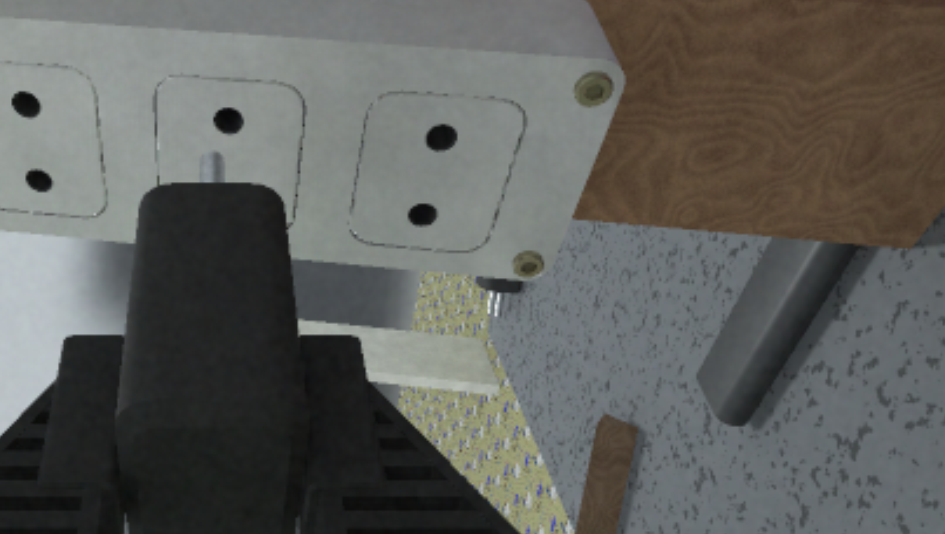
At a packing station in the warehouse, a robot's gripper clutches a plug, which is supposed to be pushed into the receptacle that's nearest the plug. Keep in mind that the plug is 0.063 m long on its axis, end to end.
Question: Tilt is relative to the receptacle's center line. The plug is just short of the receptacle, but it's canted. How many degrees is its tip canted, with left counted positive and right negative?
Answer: +7.8°
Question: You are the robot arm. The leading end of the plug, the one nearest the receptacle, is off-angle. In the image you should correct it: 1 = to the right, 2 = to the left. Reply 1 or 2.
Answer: 1
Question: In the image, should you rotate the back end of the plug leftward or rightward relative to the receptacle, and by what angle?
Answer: Leftward, 7.8°
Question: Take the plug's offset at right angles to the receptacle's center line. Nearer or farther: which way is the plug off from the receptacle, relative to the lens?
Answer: Nearer
